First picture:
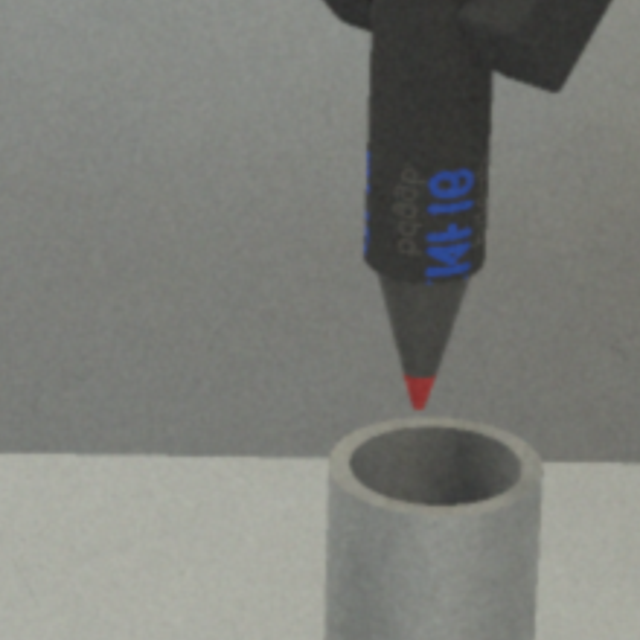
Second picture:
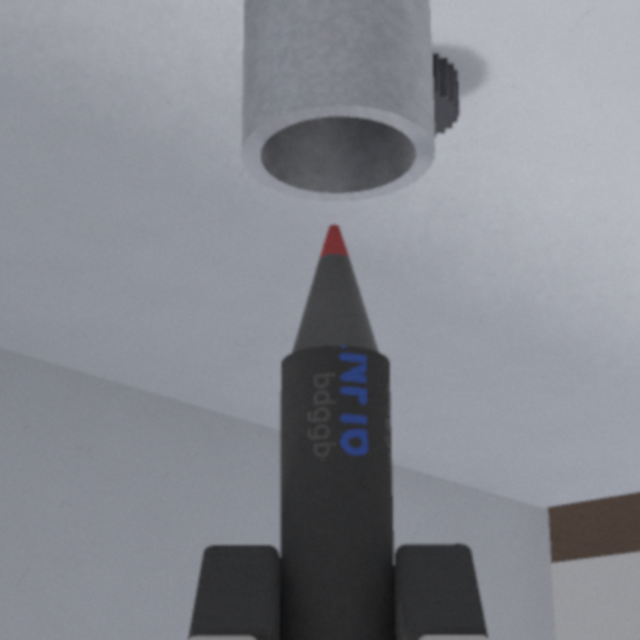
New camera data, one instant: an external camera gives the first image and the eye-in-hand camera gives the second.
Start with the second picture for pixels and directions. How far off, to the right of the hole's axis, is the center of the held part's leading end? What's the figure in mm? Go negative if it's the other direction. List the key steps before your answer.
Leading end at [334, 226], hole at [338, 157]
Gap along the axis ≈ 9.3 mm
Pushed straight in, it lands at [333, 168]
Its miss has a component of 4.6 px to the left
Scale that way ≈ 6.92 px/mm
Offset = 4.6 / 6.92 = 0.7 mm
So: -0.7
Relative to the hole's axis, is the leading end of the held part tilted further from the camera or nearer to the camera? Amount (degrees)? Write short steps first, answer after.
Leading end at [334, 226]
50 mm back along its center line: [337, 572]
If it were straight, that would be at [336, 572]
The difference has a component of 0.0 px further from the camera
At about 1.21 px/mm, that's 0.0 / 1.21 = 0.0 mm
Its rear end leans asin(0.0 / 50) = 0° that way
So: 0 deg
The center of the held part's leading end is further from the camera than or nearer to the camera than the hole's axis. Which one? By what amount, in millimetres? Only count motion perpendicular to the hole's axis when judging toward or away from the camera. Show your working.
The second picture: leading end at [334, 226], hole at [338, 157]
The first picture: leading end at [418, 407], hole at [436, 465]
Let g be the gap along the axis, d the offset away from the second picture's camera, and s the offset to the right in the second picture
s ≈ -0.7 mm
In the second picture it looks 9.7 mm out along the axis: 0.88 g + 0.48 d = 9.7
In the first picture it looks 7.3 mm out along the axis: 0.89 g - 0.36 d - 0.28 s = 7.3
Solving: g = 9.3 mm, d = 3.2 mm
So: Further, 3.2 mm
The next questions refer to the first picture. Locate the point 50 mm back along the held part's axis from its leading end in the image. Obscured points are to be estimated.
[432, 40]
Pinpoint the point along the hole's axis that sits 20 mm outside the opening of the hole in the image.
[441, 325]
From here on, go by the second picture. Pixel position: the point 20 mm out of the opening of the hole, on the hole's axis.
[339, 286]
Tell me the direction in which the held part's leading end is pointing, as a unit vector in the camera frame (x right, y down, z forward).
[0.00, -0.96, 0.28]
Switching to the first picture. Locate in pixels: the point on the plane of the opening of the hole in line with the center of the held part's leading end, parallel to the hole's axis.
[416, 472]
